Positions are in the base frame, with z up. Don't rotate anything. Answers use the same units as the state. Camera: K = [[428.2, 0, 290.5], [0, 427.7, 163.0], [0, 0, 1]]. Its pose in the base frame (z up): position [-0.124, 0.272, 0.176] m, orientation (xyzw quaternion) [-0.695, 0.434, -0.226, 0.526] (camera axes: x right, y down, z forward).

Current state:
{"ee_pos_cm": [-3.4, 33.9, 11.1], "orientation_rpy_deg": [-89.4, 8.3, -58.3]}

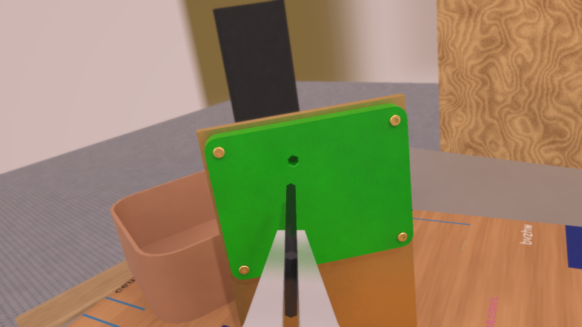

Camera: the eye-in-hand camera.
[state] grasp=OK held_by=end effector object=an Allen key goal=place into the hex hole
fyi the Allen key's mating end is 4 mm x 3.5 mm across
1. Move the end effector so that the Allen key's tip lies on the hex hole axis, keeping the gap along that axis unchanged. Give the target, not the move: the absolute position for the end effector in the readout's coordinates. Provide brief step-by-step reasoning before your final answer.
Now at [-3.4, 33.9, 11.1]
Move by [0.2, -0.3, 0.6]
x: -3.4 + 0.2 = -3.2
y: 33.9 - 0.3 = 33.6
z: 11.1 + 0.6 = 11.7
Final answer: [-3.2, 33.6, 11.7]
